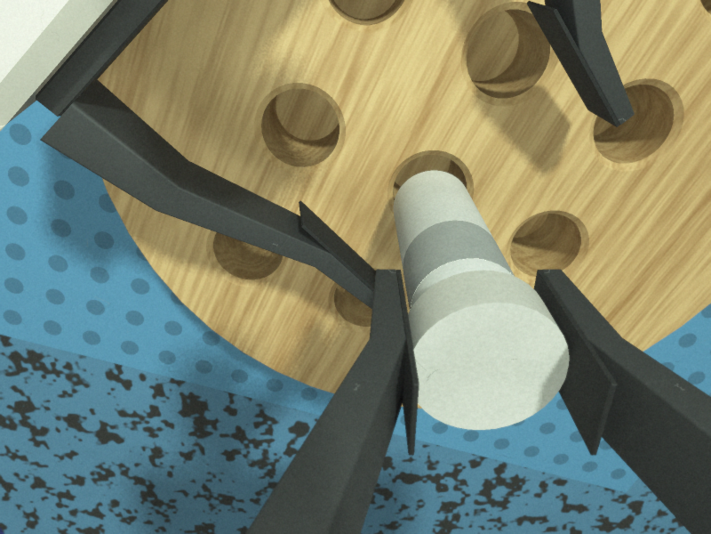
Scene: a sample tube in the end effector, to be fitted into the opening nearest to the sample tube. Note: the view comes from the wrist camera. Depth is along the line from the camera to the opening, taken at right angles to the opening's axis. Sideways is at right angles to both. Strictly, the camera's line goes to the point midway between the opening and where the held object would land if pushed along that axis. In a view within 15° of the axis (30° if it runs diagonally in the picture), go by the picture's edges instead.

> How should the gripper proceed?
Move the sample tube 1.3 mm right and 0.9 mm closer to the camera. Then guide it straight in.
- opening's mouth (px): (430, 192)
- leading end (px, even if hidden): (431, 206)
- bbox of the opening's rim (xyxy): [393, 156, 467, 227]
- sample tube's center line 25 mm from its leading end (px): (442, 239)
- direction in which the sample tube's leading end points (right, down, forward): [0.00, -0.47, 0.88]
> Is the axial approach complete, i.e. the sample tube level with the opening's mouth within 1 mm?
no
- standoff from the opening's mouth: 8.9 mm
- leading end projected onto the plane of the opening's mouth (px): (427, 196)
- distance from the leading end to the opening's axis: 1.5 mm
